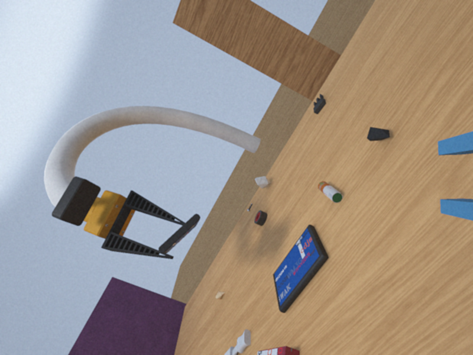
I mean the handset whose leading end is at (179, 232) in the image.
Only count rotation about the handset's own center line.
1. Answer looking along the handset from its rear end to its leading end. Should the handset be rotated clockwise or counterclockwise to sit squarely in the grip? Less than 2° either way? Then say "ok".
clockwise

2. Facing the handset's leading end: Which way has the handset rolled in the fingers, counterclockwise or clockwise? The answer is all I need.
clockwise

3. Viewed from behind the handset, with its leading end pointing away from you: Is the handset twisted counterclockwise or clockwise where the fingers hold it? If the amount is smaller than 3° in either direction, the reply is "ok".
counterclockwise
